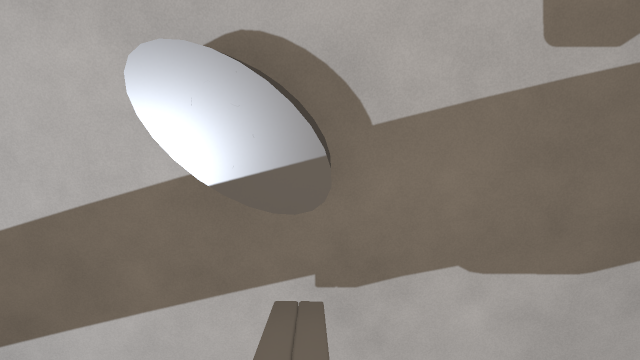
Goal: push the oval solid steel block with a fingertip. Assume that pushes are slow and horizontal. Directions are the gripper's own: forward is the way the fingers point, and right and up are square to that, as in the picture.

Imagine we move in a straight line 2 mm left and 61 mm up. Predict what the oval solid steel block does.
It slides, and turns counterclockwise by about 20° (seen from above).

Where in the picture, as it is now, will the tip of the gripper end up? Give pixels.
(288, 158)

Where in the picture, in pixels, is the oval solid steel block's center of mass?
(242, 127)
